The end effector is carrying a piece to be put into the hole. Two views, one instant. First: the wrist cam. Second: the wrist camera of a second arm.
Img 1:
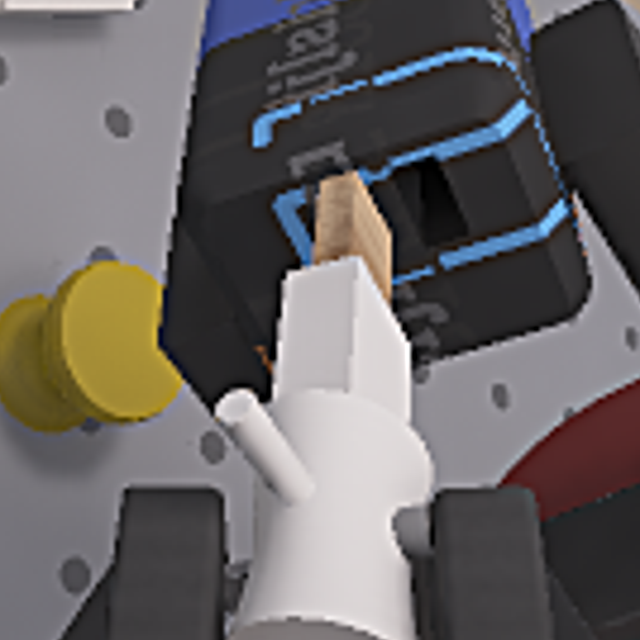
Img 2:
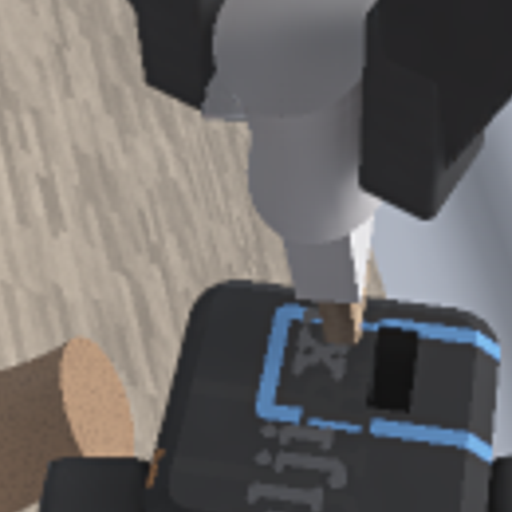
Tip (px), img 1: (357, 208)
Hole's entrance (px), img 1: (430, 202)
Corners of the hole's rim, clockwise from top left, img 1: (387, 169), (435, 153), (471, 234), (425, 249)
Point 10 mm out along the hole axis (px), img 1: (438, 289)
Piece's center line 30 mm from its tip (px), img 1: (333, 565)
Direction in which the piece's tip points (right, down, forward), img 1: [0.05, -0.68, 0.73]
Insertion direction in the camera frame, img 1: [-0.01, -0.60, 0.80]
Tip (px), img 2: (347, 308)
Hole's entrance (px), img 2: (393, 367)
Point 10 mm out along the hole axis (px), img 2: (398, 305)
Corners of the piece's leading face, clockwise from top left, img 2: (337, 271), (368, 274), (358, 347), (326, 344)
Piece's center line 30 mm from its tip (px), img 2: (310, 99)
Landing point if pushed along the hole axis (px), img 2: (347, 325)
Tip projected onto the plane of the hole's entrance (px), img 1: (356, 186)
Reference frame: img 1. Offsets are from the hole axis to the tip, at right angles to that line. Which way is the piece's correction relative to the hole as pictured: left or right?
Right
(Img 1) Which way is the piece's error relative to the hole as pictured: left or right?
Left
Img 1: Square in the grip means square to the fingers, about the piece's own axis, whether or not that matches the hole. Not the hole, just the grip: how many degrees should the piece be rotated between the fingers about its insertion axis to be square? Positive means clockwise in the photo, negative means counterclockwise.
23°
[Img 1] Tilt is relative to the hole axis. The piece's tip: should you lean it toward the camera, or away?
away
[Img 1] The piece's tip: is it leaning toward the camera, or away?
toward
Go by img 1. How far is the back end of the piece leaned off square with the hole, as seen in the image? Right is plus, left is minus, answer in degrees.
-4°
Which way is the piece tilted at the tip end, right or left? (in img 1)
Right
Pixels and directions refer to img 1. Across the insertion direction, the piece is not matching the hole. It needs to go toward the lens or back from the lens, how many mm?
Back from the lens, 1.9 mm.
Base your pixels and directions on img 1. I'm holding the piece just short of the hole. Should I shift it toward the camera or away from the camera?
I should shift it away from the camera.
